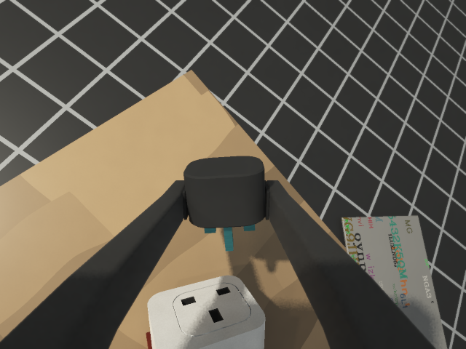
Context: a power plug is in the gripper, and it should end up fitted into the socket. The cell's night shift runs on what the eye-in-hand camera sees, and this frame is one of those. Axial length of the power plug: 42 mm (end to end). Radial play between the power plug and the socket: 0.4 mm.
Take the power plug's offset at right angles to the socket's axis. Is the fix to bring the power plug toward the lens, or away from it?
Toward the lens, 1 mm.
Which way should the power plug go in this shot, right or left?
It should go left.
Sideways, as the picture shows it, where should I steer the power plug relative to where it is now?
Further left
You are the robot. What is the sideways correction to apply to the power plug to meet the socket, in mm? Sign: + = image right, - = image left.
-11 mm
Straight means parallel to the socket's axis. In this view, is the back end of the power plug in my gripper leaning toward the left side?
Yes
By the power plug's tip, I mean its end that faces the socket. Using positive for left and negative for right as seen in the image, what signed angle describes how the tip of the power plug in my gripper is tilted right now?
-4°
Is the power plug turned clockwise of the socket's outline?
Yes.
